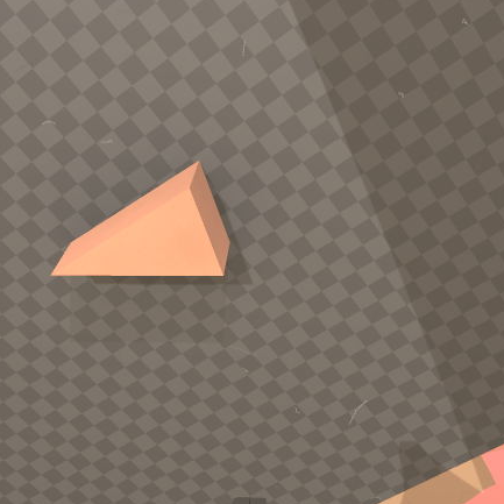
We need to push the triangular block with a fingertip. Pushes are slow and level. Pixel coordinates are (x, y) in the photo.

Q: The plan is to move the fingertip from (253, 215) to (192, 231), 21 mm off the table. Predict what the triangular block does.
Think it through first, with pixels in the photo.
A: In the photo, it goes mostly left.
The center of mass is at (159, 231). Projected to the push's height, it's at (156, 240).
The push's line passes through the center of mass.
Pushing left, through the center of mass, slides it with almost no turn.
Answer: It slides along with almost no turn.
